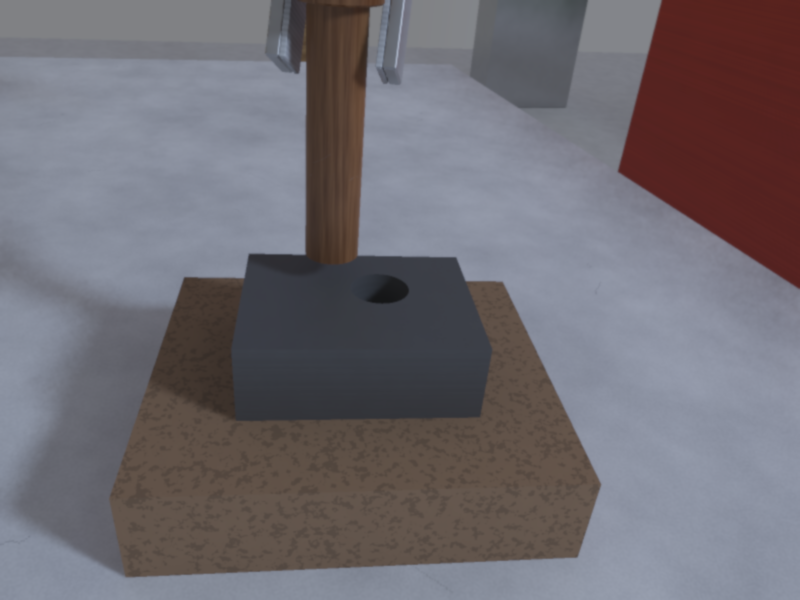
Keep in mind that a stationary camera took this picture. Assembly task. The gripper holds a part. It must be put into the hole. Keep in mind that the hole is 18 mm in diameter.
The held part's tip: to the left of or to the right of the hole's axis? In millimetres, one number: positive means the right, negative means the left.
-15.3
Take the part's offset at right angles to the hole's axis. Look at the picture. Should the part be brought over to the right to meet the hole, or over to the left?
right
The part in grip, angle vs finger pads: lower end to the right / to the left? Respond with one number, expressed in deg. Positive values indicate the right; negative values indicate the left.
0
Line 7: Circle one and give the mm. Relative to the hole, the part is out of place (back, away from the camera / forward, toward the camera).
Back, away from the camera, 7.4 mm
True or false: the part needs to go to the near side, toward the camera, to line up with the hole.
True
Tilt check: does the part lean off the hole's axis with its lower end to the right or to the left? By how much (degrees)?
0 degrees
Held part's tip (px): (331, 252)
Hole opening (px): (379, 288)
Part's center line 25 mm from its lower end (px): (333, 175)
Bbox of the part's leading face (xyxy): [305, 240, 357, 264]
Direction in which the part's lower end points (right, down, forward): [-0.08, 0.86, 0.51]
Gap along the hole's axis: 7.8 mm
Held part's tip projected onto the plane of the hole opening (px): (331, 274)
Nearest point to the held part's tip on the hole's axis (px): (381, 266)
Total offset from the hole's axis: 17.0 mm
